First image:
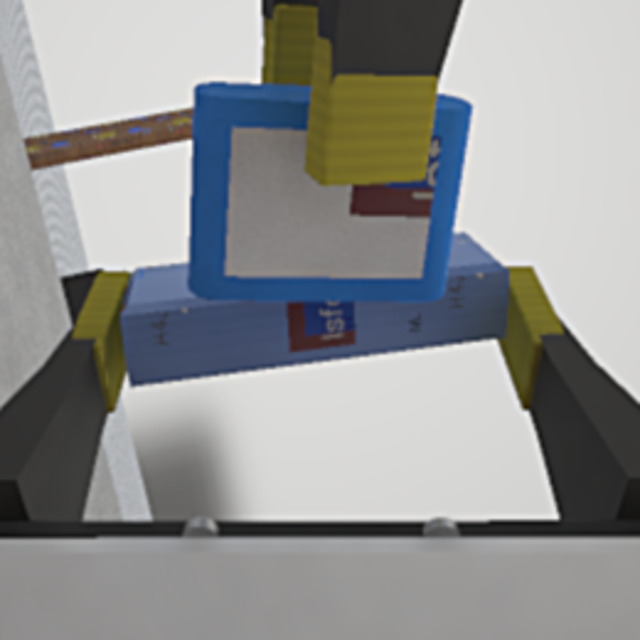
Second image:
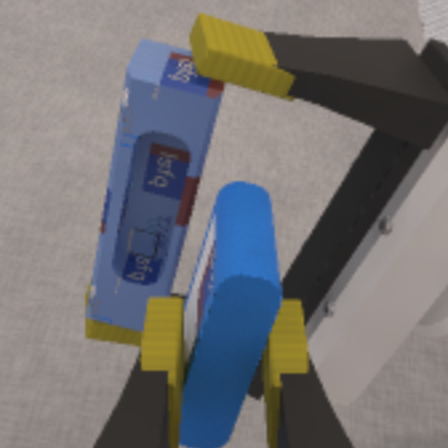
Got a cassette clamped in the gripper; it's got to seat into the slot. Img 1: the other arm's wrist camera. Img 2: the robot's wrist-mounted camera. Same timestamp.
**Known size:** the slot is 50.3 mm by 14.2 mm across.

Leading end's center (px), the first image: [317, 284]
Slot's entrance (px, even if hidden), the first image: [326, 264]
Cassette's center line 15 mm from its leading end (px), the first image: [324, 211]
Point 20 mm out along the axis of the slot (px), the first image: [322, 180]
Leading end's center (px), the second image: [223, 264]
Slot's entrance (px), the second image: [148, 214]
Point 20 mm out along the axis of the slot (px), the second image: [132, 266]
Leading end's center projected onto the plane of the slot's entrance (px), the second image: [225, 250]
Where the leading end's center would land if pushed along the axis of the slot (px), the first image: [318, 311]
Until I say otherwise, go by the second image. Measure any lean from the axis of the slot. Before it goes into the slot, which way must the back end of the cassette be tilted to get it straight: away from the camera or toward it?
The back end must be tilted 7° away from the camera.
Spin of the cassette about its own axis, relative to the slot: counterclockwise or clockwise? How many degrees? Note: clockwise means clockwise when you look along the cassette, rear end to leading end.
Clockwise, 1°
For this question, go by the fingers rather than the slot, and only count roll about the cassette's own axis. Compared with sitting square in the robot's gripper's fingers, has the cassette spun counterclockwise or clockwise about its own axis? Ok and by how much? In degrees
Clockwise, 14°
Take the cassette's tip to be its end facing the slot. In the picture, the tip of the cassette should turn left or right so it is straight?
right
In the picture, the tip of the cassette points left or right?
left
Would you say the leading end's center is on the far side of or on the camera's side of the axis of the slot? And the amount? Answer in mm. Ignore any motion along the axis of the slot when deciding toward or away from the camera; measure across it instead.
Far side, 6.0 mm
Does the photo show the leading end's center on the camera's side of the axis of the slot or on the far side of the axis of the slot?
Far side
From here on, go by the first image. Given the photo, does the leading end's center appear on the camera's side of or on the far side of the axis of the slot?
Camera's side
